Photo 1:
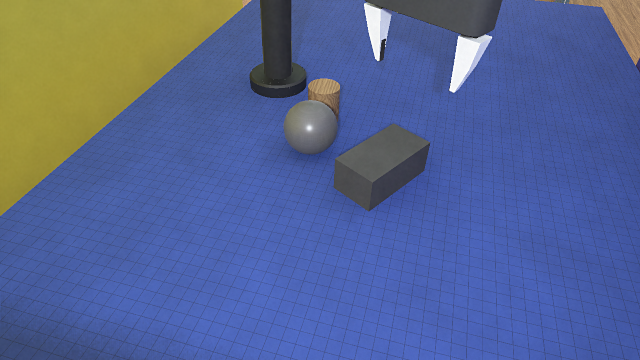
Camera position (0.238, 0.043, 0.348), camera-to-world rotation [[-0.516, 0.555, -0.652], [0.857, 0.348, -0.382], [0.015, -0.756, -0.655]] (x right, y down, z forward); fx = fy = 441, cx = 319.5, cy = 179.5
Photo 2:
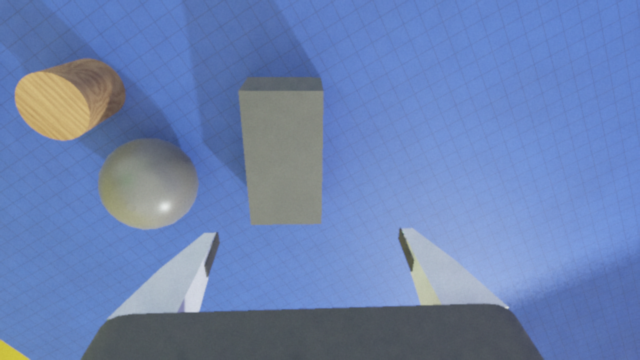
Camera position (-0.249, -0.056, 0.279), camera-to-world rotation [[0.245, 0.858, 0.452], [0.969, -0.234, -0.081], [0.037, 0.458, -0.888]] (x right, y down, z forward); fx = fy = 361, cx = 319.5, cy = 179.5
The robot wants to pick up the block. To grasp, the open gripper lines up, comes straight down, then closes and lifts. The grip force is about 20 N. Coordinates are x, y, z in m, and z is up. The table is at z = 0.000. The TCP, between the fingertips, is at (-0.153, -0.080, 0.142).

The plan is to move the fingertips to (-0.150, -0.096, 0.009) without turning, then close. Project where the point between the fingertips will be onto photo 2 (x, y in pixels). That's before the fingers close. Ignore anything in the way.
(288, 143)

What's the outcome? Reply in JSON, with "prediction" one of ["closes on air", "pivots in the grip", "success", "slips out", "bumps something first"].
{"prediction": "success"}

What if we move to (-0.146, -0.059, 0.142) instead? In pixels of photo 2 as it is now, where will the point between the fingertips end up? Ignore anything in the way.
(355, 237)

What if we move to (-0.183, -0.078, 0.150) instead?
(293, 187)
